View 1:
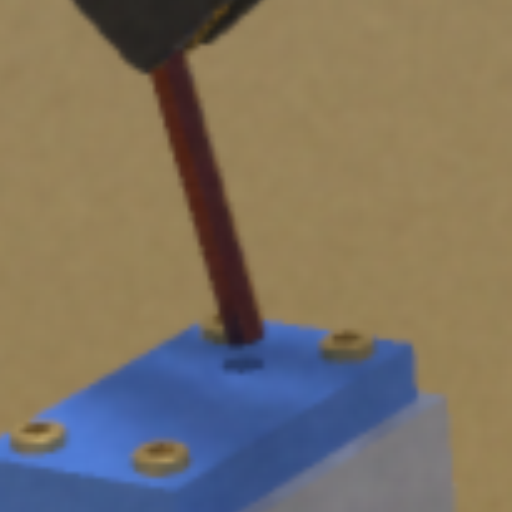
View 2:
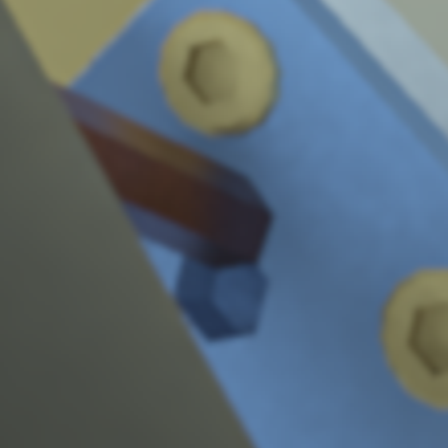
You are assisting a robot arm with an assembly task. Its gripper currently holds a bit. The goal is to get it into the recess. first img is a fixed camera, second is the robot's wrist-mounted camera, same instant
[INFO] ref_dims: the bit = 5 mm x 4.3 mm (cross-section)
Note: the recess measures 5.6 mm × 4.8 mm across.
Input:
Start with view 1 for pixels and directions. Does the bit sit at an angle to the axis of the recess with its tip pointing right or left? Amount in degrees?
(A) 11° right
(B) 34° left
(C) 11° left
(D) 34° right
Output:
A
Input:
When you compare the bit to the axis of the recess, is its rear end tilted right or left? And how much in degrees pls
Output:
11° left
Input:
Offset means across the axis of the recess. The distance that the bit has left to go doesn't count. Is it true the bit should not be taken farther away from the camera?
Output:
Yes
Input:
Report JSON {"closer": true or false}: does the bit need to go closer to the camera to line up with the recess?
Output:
{"closer": true}
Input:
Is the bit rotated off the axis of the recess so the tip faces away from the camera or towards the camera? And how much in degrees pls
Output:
9° towards
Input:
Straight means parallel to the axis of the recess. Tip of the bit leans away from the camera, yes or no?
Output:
No
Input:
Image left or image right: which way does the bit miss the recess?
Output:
Image right
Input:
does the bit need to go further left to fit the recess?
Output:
yes
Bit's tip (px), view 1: (248, 341)
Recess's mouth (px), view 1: (243, 364)
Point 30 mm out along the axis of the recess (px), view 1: (223, 120)
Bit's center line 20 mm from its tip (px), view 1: (201, 178)
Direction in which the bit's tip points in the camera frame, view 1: [0.26, 0.95, 0.19]
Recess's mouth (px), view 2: (220, 289)
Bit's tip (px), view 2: (235, 224)
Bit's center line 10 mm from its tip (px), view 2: (135, 178)
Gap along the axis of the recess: 1.6 mm
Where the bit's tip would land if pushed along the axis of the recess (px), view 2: (245, 225)
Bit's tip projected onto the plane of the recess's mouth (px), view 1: (249, 353)
